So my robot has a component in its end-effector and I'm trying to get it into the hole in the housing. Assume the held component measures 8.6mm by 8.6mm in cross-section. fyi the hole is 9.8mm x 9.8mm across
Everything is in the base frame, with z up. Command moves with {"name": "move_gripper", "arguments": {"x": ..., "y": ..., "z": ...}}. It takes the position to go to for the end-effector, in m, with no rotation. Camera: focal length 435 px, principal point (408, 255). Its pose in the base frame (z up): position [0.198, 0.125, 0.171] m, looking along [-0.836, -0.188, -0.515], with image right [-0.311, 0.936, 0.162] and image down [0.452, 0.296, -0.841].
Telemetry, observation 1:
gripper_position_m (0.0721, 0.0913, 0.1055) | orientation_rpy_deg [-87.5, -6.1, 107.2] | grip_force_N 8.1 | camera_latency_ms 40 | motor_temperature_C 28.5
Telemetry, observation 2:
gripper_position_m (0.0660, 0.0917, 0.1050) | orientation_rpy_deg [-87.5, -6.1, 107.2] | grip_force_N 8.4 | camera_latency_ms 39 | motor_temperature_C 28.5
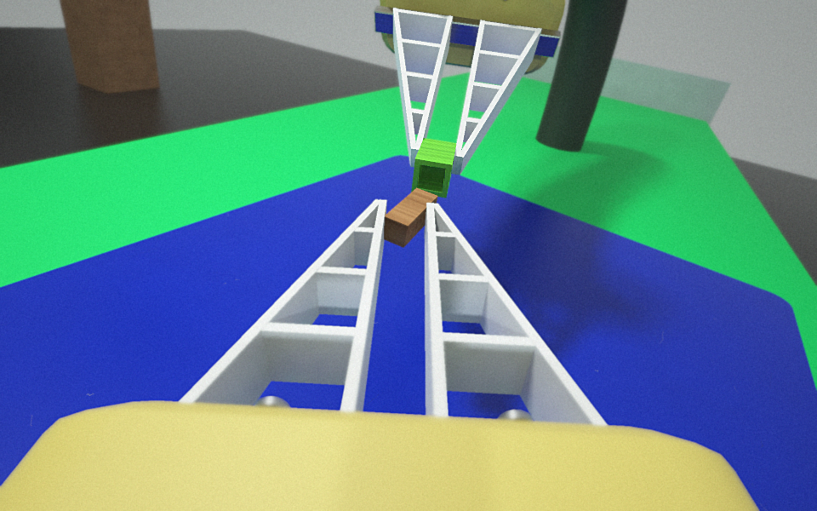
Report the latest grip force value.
8.4 N
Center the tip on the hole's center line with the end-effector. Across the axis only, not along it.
{"name": "move_gripper", "arguments": {"x": 0.0663, "y": 0.0917, "z": 0.1082}}
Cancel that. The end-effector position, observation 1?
(0.0721, 0.0913, 0.1055)
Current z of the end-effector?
0.1050 m
